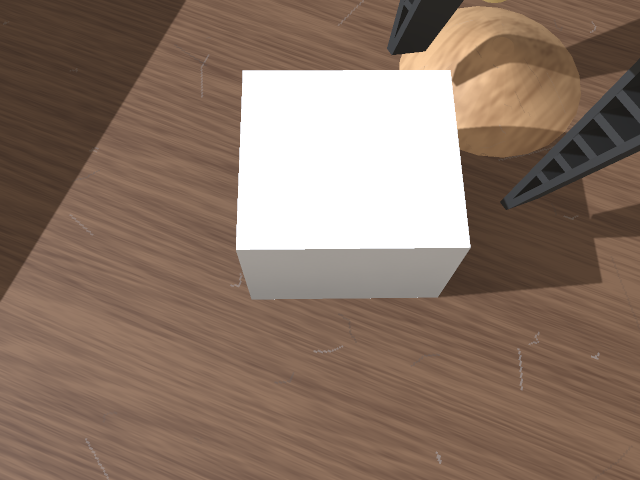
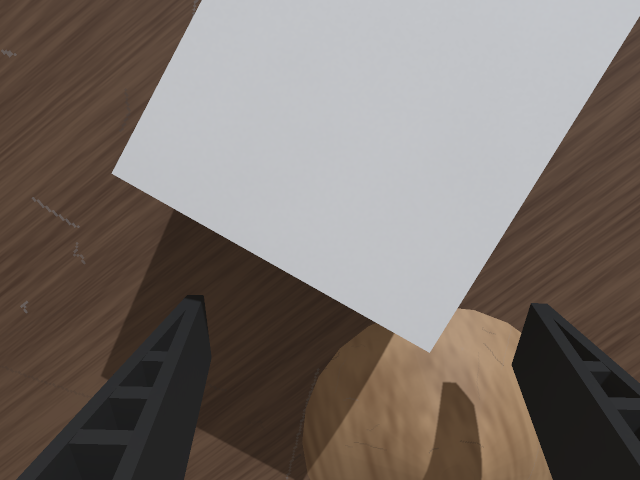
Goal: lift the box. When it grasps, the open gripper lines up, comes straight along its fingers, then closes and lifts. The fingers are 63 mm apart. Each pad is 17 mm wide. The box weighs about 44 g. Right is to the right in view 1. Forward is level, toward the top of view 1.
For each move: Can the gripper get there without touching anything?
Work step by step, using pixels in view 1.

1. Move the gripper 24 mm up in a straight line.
Path of the gripper's tip: (459, 121) to (478, 75)
Height above the table: 29 mm to 54 mm
Nothing is in the way.
Answer: Yes.
